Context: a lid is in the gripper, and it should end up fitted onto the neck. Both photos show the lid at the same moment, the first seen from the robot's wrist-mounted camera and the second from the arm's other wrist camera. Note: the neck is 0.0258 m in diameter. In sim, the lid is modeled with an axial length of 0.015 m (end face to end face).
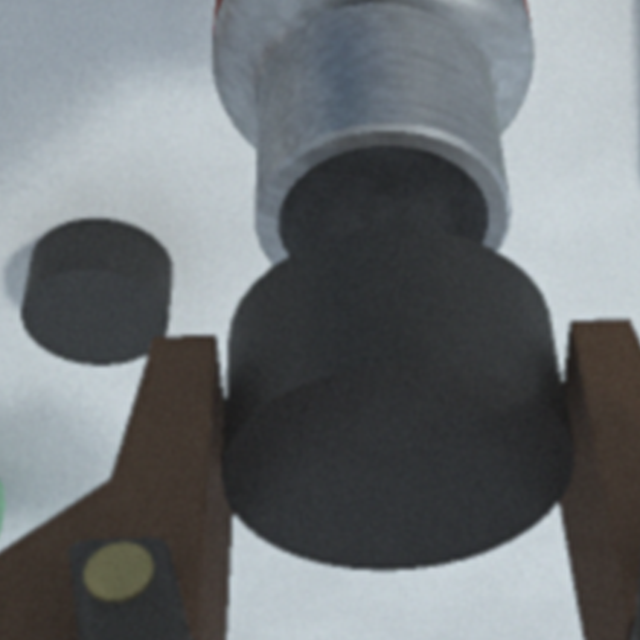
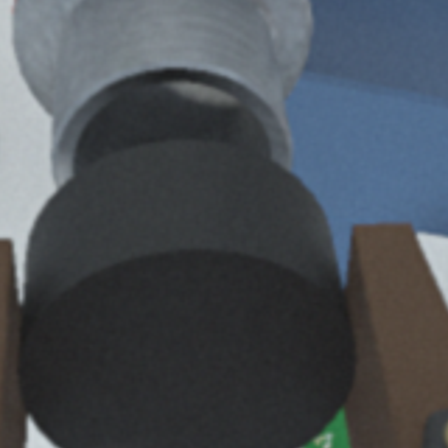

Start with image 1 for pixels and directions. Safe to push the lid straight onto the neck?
Yes. It's lined up and straight, so guide it straight on.
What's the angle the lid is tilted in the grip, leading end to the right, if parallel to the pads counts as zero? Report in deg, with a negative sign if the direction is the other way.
0
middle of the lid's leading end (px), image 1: [391, 340]
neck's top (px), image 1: [384, 224]
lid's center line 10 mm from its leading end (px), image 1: [396, 428]
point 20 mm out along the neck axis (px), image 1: [393, 381]
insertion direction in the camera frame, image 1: [-0.07, -0.71, 0.71]
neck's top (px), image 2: [173, 164]
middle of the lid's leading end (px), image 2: [180, 260]
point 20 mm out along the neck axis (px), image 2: [182, 295]
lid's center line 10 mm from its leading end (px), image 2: [185, 334]
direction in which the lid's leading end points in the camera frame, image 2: [-0.08, -0.60, 0.80]
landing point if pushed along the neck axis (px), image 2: [173, 164]
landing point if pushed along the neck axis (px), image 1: [384, 225]
